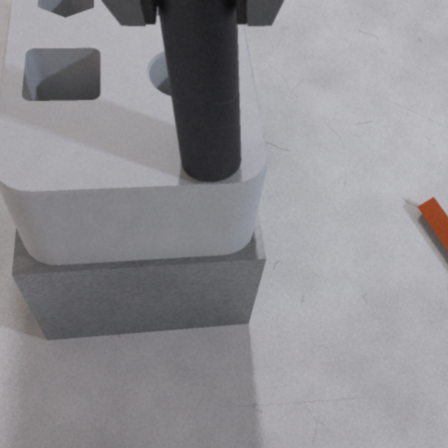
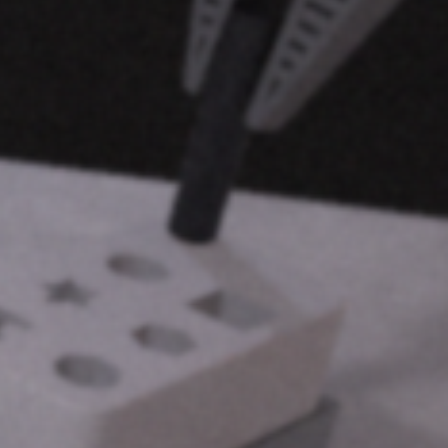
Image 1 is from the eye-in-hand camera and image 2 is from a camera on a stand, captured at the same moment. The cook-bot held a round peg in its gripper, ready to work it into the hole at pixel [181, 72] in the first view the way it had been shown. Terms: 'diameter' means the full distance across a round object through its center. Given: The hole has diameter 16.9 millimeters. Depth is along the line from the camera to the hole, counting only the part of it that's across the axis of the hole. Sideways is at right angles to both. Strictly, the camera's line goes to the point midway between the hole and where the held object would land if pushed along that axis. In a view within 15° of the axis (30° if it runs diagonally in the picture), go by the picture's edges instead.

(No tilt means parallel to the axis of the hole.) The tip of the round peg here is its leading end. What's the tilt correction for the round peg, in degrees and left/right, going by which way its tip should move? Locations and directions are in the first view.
6° left

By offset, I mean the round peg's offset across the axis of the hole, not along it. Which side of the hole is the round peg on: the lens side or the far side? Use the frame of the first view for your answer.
the lens side

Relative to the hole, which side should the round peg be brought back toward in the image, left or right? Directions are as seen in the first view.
Left

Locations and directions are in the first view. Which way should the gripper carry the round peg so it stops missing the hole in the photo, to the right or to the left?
It should carry it to the left.

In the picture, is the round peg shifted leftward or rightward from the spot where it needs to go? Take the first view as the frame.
It's shifted rightward.

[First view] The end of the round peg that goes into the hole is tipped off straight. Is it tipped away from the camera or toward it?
toward
